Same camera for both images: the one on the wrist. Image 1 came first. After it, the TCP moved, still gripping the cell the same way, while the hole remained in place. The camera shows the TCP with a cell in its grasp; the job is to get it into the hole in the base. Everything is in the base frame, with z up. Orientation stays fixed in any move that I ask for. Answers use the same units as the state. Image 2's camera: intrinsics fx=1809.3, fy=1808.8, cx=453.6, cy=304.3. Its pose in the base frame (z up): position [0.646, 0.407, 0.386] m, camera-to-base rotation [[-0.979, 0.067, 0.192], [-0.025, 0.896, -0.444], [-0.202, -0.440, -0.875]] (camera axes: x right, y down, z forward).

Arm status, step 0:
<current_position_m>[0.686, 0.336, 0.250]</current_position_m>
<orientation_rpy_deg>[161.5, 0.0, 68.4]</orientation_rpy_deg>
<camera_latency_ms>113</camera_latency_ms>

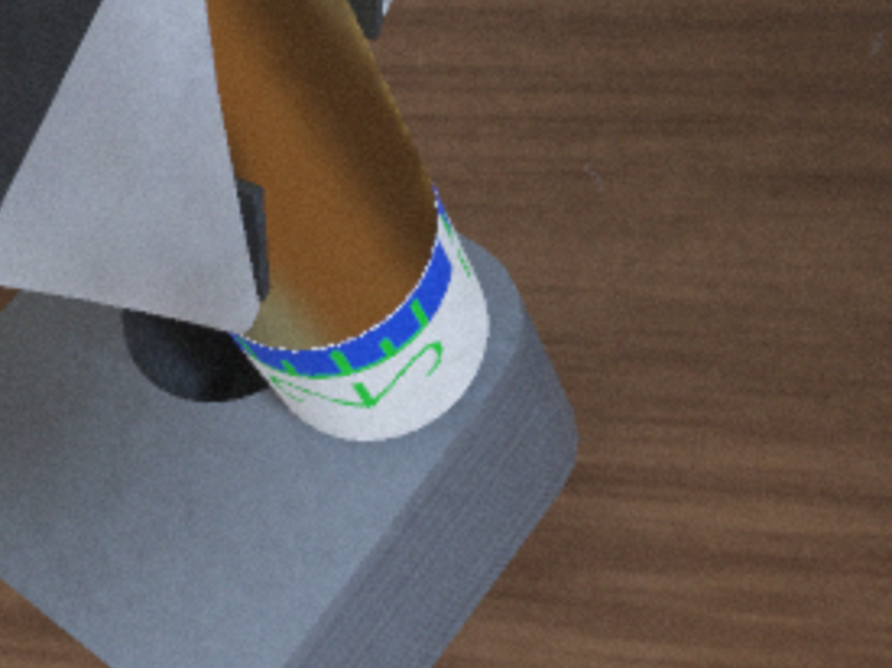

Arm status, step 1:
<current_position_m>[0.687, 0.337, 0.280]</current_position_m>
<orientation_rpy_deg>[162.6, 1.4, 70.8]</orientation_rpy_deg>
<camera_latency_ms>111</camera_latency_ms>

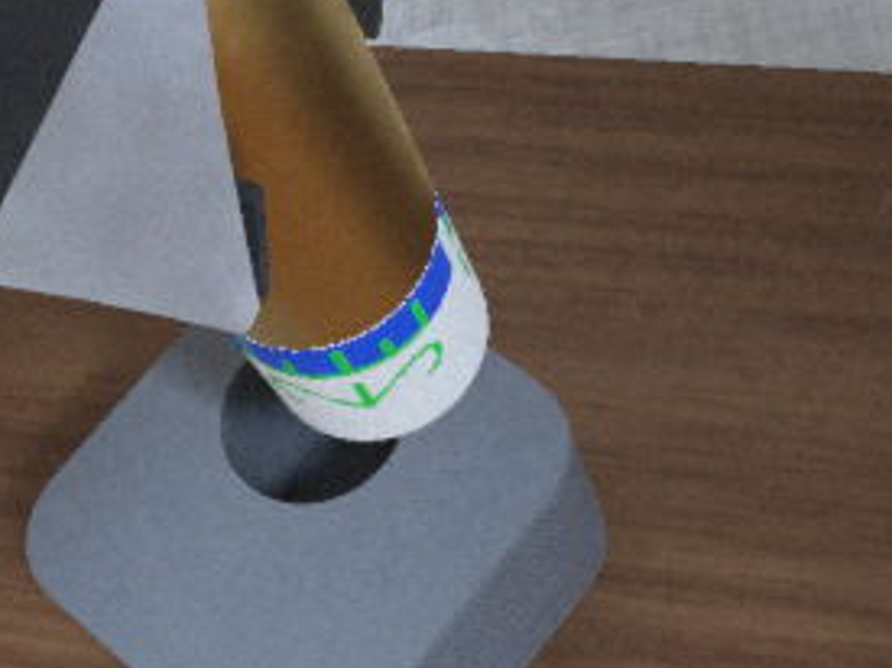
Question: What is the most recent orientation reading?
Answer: [162.6, 1.4, 70.8]
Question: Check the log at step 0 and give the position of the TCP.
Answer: [0.686, 0.336, 0.250]
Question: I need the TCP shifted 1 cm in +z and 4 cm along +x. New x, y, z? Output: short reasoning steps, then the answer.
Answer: Now at [0.687, 0.337, 0.280]
Move by [0.040, 0.000, 0.010]
x: 0.687 + 0.040 = 0.727
y: 0.337 + 0.000 = 0.337
z: 0.280 + 0.010 = 0.290
Answer: [0.727, 0.337, 0.290]
